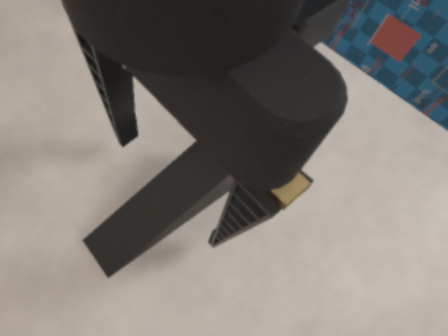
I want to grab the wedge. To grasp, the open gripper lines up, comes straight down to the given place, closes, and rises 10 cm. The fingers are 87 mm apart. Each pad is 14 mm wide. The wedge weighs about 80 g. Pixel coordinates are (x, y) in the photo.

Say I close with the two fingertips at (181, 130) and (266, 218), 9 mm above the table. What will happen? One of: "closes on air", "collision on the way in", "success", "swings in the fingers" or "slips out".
success
